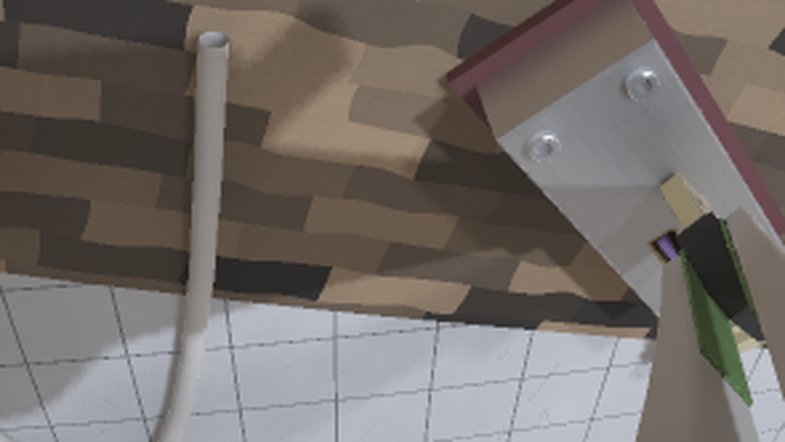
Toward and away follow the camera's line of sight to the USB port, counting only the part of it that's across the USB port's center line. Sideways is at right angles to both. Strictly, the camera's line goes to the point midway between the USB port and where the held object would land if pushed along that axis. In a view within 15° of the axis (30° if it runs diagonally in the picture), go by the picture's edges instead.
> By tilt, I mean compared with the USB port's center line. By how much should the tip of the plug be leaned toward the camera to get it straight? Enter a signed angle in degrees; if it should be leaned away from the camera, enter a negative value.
-3°

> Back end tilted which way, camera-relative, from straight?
Away from the camera.

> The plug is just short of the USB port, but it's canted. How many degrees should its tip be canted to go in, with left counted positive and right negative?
-2°

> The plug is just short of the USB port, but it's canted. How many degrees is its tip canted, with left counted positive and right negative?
+2°

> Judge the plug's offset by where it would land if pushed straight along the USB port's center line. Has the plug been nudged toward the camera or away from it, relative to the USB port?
Toward it

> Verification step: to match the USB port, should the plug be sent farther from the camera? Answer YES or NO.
YES

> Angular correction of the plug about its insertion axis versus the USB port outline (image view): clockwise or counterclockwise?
clockwise

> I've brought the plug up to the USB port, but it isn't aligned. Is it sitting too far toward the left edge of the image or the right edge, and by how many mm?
The right edge, 7 mm
